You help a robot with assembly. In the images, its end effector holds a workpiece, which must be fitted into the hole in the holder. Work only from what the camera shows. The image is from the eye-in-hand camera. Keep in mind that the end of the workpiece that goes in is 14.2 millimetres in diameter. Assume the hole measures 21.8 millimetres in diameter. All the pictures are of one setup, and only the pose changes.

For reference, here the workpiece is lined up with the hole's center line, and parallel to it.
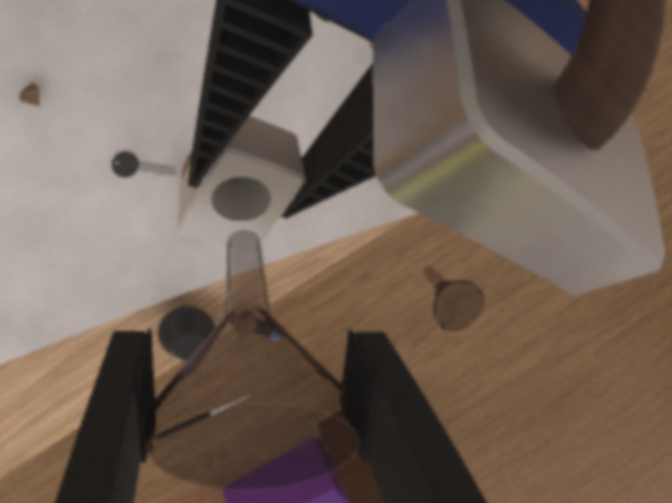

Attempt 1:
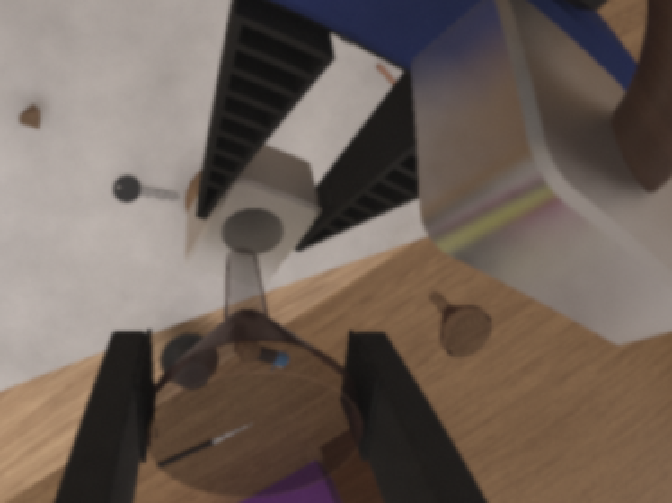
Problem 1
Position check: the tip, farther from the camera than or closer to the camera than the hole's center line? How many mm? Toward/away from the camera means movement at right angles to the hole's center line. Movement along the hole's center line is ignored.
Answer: Farther, 8.1 mm

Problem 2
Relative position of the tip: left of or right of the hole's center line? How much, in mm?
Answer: Left, 4.4 mm

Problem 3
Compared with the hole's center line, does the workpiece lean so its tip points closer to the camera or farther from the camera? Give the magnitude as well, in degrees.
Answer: Farther, 8°

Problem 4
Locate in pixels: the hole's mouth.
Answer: [252, 232]

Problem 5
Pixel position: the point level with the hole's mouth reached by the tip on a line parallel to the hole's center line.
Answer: [241, 249]

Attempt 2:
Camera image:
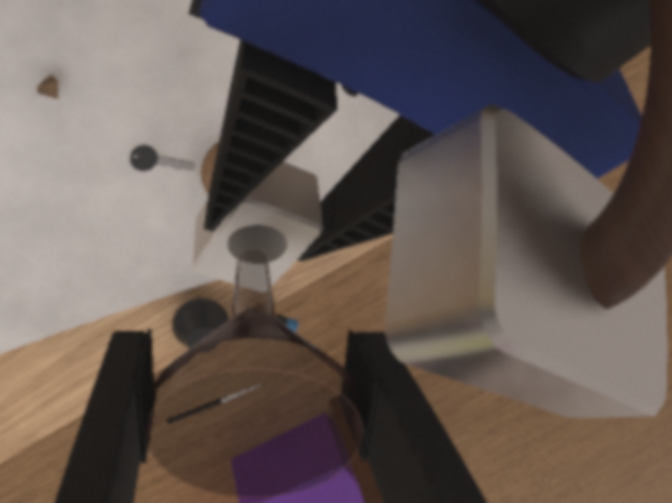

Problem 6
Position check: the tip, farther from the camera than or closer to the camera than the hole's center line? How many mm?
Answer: Closer, 1.1 mm

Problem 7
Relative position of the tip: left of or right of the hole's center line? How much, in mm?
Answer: Left, 1.7 mm

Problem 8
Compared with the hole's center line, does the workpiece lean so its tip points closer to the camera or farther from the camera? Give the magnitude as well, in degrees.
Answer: Farther, 15°

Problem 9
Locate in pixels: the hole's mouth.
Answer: [257, 245]

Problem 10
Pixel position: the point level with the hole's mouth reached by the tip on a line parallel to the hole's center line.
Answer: [252, 243]

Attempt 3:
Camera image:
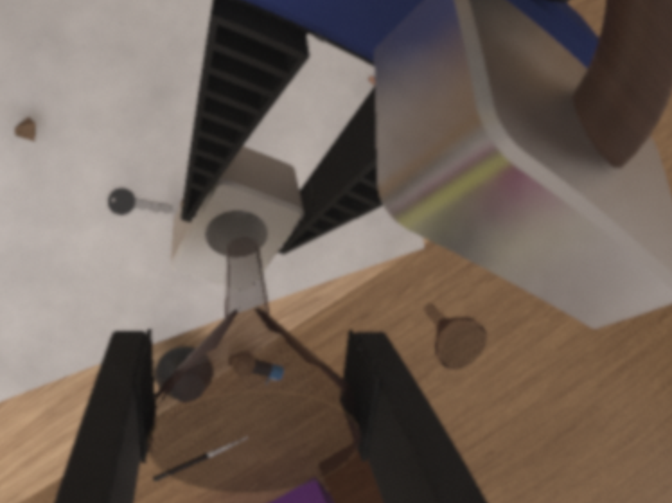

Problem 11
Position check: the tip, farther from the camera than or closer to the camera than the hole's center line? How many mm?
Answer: Farther, 1.6 mm

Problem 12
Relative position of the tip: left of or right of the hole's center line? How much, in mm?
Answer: Right, 2.0 mm

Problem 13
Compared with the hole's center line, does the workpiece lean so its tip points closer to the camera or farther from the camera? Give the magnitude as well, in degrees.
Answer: 0°

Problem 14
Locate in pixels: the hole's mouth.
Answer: [236, 234]

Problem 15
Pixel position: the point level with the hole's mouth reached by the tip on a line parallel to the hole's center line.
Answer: [242, 237]

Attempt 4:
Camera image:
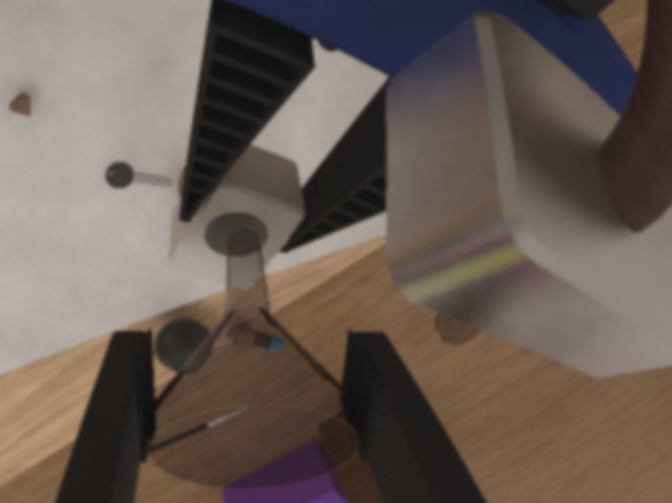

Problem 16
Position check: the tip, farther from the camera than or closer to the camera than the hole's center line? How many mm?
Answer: Farther, 0.7 mm

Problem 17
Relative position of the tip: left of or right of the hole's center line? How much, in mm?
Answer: Right, 2.5 mm

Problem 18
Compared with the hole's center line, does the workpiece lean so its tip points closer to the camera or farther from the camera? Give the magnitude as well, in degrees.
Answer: 0°

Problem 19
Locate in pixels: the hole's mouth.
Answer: [236, 235]

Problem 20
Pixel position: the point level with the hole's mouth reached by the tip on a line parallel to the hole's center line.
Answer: [243, 236]

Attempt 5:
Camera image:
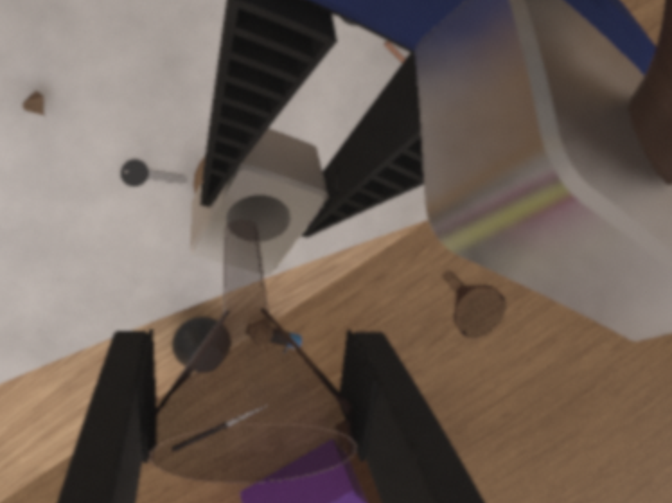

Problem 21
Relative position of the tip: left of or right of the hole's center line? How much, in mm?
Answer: Left, 6.1 mm

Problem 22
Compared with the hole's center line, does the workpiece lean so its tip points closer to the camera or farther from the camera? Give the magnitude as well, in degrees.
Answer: Closer, 7°

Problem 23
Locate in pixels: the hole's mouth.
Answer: [258, 219]

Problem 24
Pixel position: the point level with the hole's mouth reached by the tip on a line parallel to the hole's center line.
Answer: [240, 219]

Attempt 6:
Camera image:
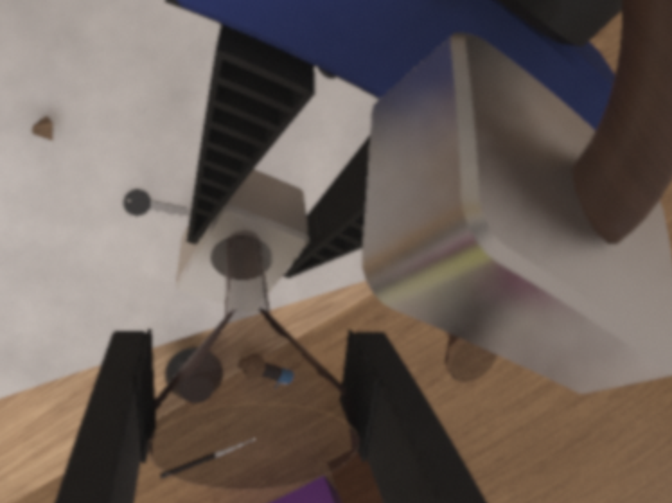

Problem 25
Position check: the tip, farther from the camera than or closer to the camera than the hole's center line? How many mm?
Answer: Closer, 8.4 mm

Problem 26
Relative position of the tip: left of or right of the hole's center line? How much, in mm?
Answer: Right, 0.7 mm

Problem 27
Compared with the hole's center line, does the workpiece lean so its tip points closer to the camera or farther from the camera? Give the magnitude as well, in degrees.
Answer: Closer, 3°

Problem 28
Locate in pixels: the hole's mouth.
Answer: [241, 258]

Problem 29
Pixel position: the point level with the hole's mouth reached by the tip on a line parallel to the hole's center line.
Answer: [243, 240]

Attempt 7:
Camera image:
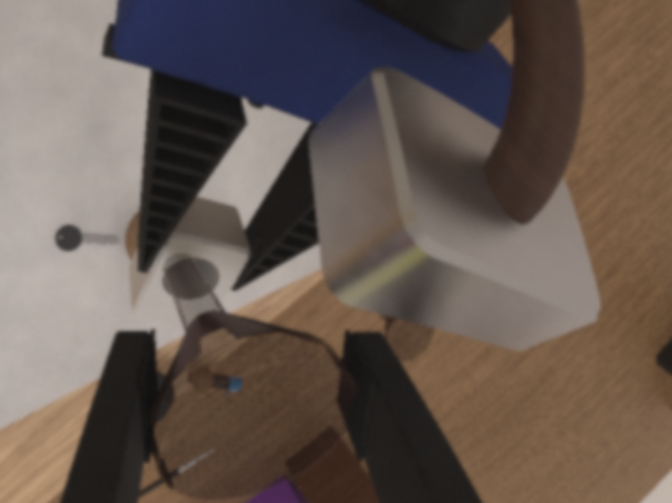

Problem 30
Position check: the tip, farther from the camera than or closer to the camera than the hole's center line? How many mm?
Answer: Closer, 15.2 mm

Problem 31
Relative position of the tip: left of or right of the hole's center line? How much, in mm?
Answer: Left, 3.6 mm

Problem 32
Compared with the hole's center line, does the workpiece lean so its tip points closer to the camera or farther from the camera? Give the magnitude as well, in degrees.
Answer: Farther, 5°

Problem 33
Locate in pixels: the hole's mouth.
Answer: [190, 279]

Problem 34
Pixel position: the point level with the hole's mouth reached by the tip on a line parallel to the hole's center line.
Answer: [176, 251]
